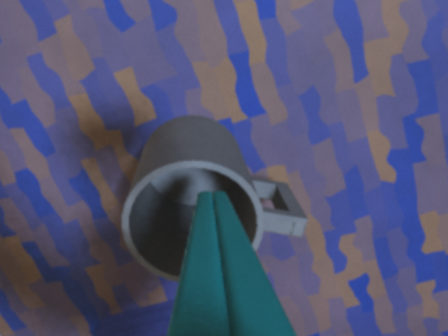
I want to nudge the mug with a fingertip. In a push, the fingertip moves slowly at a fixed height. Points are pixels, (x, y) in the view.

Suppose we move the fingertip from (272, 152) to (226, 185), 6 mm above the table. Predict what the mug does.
It slides, and turns clockwise by about 30° (seen from above).
